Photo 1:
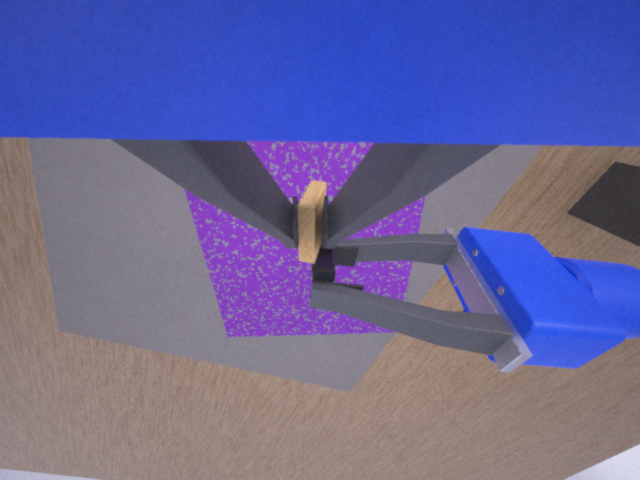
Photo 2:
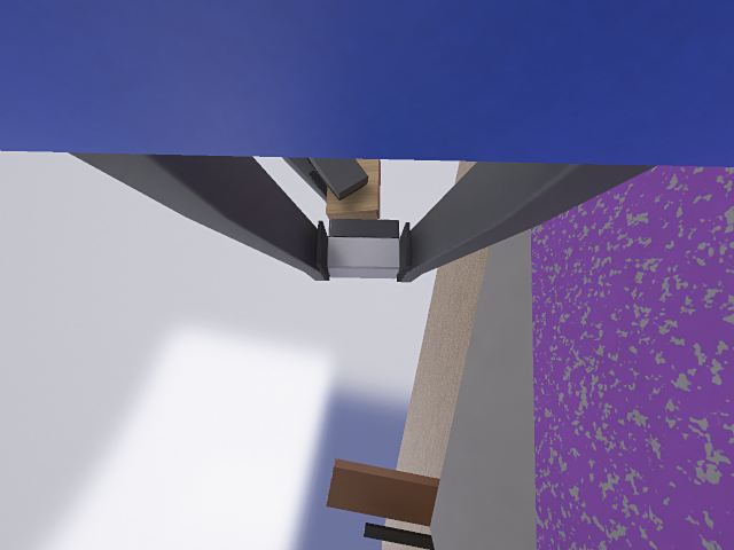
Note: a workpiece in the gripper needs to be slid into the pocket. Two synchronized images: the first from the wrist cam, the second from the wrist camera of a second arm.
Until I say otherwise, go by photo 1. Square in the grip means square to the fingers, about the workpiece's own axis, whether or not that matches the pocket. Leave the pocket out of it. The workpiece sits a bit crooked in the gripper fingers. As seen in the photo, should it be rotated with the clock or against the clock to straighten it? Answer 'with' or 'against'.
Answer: against
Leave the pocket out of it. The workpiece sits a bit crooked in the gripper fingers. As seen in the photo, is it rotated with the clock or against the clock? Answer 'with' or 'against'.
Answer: with
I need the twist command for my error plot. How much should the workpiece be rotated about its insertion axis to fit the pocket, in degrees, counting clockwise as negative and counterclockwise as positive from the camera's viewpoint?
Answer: 11°
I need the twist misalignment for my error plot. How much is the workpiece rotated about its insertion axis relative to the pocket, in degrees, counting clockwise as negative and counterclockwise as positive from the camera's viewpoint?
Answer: -11°
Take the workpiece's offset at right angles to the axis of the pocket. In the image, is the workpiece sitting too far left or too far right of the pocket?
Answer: Left
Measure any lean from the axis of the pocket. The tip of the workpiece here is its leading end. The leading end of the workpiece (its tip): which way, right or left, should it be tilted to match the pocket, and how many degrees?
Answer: Right, 2°
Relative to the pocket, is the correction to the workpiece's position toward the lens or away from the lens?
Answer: Away from the lens
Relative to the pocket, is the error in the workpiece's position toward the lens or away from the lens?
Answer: Toward the lens
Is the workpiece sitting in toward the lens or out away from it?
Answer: in
